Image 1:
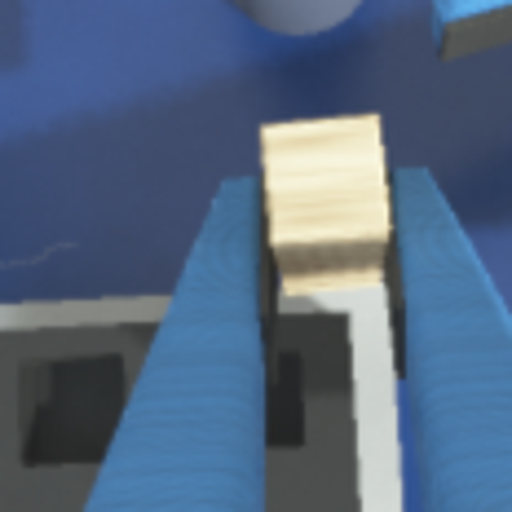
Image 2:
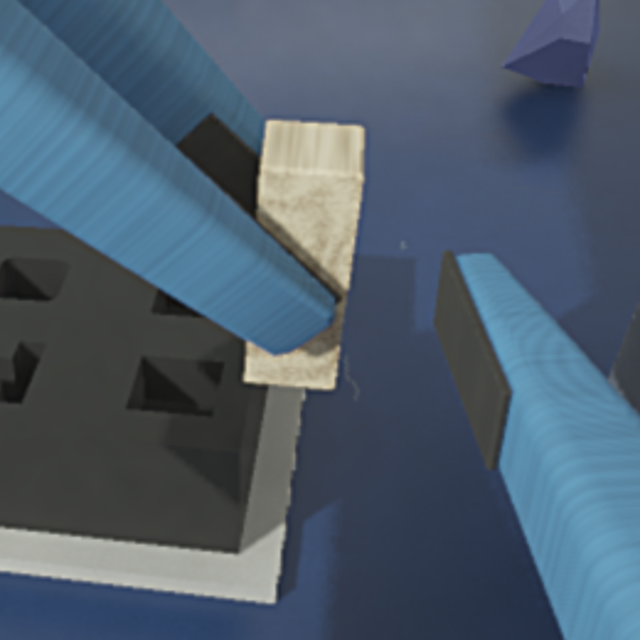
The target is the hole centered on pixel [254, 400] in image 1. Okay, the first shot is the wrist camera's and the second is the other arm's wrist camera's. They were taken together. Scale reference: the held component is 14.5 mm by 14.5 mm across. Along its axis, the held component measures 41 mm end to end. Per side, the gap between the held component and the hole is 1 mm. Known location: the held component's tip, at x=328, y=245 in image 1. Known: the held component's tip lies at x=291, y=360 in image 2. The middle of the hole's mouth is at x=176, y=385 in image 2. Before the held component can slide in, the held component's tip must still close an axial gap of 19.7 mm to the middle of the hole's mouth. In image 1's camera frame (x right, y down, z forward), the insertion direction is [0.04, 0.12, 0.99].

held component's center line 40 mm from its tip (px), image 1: x=324, y=177
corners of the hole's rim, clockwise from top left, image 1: x=204, y=354, x=300, y=349, x=305, y=446, x=208, y=451
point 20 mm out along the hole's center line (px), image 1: x=244, y=396
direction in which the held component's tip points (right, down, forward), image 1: [0.03, 0.17, 0.98]
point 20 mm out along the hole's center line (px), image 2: x=173, y=300
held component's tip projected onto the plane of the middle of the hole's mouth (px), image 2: x=287, y=445
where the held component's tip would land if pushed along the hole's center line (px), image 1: x=330, y=263

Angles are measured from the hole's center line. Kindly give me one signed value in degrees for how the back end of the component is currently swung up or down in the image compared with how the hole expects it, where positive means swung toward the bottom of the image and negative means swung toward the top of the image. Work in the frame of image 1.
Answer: -2.9°

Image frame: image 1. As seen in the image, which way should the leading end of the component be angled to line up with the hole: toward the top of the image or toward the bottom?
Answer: top

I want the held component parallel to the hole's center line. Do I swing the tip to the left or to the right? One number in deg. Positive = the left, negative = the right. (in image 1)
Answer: -0.6

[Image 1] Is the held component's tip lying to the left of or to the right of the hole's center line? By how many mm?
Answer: right, 13 mm

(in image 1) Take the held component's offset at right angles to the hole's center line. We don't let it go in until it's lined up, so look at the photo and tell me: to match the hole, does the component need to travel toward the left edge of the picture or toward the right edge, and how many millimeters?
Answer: Toward the left edge, 13 mm

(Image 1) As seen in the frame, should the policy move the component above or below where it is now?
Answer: Below

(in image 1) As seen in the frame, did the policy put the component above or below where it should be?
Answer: Above

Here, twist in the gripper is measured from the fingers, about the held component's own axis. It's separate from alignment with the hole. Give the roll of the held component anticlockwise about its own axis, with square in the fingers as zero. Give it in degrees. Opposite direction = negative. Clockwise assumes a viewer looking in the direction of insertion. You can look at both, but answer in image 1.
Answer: 2.6
